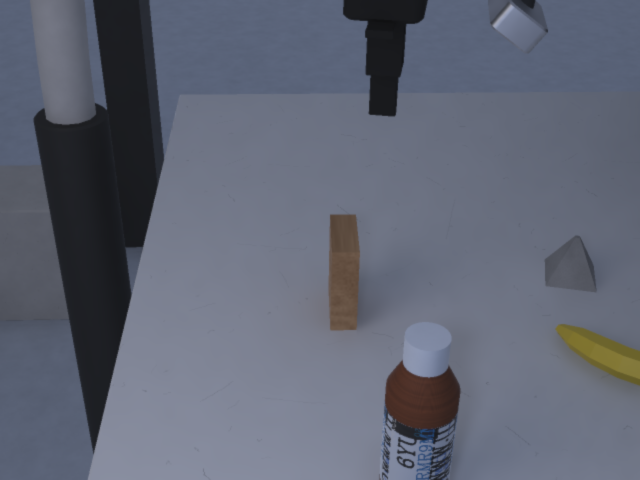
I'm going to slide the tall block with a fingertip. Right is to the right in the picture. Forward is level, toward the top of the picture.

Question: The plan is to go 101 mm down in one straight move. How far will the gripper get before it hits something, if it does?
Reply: All the way
